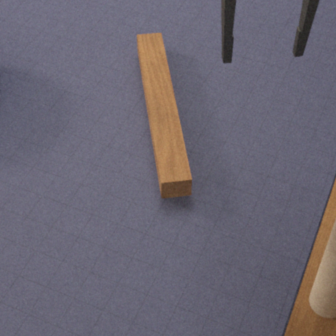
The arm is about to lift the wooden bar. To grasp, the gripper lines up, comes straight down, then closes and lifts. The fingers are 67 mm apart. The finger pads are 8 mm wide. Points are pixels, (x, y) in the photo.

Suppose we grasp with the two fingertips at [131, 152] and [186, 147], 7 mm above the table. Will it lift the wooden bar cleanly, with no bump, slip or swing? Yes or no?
Yes
